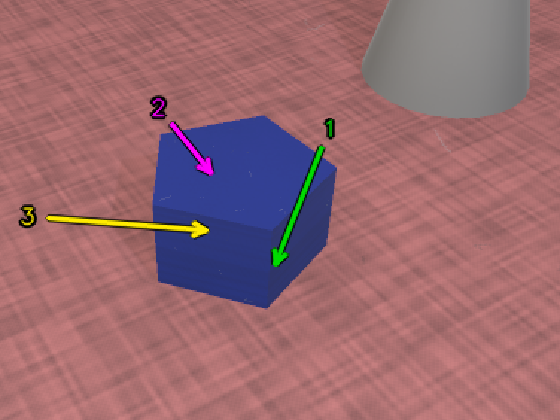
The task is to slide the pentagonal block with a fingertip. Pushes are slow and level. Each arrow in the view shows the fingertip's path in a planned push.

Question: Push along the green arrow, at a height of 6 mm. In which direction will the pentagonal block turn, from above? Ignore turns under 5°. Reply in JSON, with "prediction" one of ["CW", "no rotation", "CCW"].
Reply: {"prediction": "CW"}
